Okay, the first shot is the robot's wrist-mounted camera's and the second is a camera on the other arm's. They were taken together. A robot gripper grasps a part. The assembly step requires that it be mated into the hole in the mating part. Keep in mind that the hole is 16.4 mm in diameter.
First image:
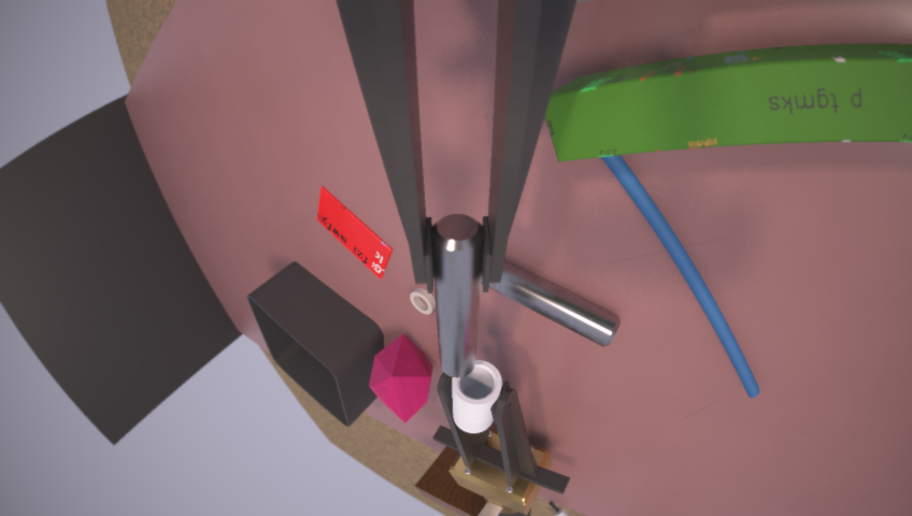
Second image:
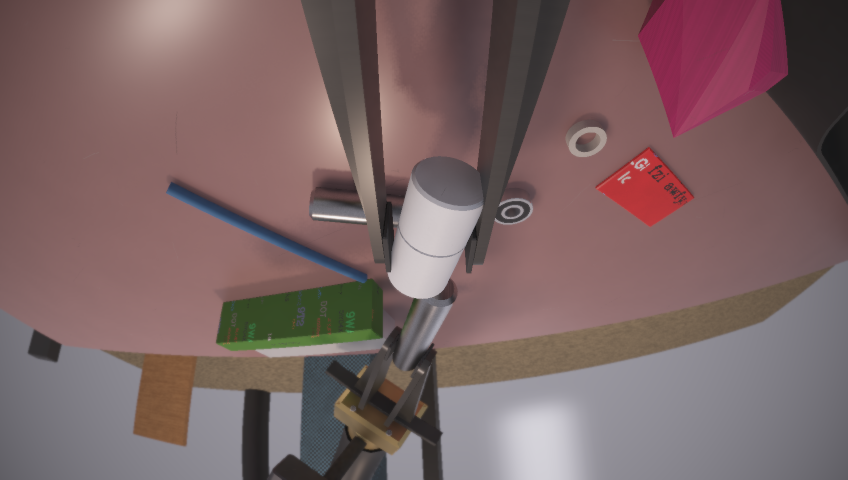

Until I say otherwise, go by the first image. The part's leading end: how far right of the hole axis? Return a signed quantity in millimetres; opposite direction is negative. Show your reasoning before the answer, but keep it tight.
Leading end at (457, 364), hole at (477, 381)
Gap along the axis ≈ 8.1 mm
Pushed straight in, it lands at (457, 371)
Its miss has a component of 19.8 px left
Scale that way ≈ 2.14 px/mm
Offset = 19.8 / 2.14 = 9.3 mm
=> -9.3
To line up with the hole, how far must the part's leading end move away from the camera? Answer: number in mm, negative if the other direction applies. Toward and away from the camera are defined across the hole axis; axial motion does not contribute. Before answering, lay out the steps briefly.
The first image: leading end at (457, 364), hole at (477, 381)
The second image: leading end at (439, 286), hole at (418, 272)
Let g be the gap along the axis, d the offset away from the first image's camera, and s the offset to the right in the first image
s ≈ -9.2 mm
In the first image it looks 7.2 mm out along the axis: 0.41 g + 0.91 d + 0.05 s = 7.2
In the second image it looks 2.6 mm out along the axis: 0.61 g - 0.78 d - 0.16 s = 2.6
Solving: g = 8.0 mm, d = 4.8 mm
=> -4.8
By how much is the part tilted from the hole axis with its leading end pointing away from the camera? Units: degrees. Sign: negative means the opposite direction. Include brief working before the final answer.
Leading end at (457, 364)
50 mm back along its center line: (457, 295)
If it were straight, that would be at (457, 299)
The difference has a component of 4.0 px farther from the camera
At about 2.28 px/mm, that's 4.0 / 2.28 = 1.8 mm
Its rear end leans asin(1.8 / 50) = 2° that way, so its leading end points closer to the camera
=> -2
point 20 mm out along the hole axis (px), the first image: (478, 362)
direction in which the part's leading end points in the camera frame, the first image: [0.00, 0.69, 0.72]
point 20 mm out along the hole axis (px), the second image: (408, 299)
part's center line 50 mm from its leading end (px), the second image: (415, 337)
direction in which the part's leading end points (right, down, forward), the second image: [0.20, -0.62, -0.76]
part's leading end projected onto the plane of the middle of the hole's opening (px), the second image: (444, 275)
